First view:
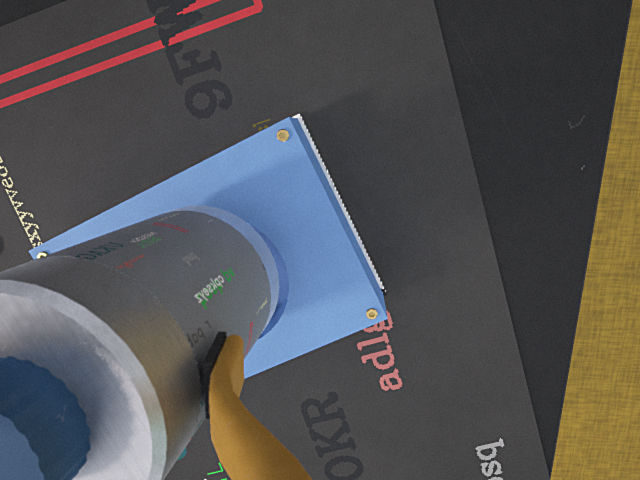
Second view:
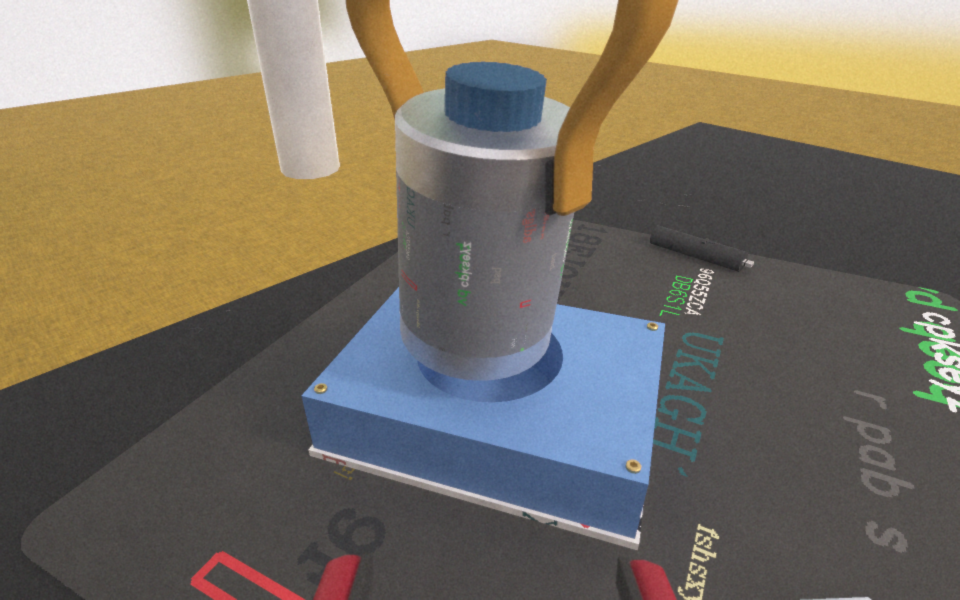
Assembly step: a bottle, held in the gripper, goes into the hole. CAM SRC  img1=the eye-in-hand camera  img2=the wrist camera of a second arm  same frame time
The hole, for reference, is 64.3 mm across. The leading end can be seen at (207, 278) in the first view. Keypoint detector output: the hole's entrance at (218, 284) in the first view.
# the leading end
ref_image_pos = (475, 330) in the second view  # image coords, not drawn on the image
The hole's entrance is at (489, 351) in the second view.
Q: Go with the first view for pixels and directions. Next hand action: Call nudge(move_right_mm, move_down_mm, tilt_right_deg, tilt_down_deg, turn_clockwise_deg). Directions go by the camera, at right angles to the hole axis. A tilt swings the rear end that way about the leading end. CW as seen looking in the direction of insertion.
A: nudge(-0.6, 8.3, 6, 0, 0)
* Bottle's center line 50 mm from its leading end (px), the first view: (136, 334)
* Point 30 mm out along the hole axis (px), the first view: (195, 311)
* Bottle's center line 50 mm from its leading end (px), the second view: (483, 225)
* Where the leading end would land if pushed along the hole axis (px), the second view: (475, 359)
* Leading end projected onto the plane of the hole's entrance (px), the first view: (218, 266)
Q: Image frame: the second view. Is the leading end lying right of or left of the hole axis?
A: Left
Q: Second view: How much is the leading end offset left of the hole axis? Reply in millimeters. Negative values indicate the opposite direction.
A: 6
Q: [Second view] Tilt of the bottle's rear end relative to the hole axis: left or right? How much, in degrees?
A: Right, 4.0°
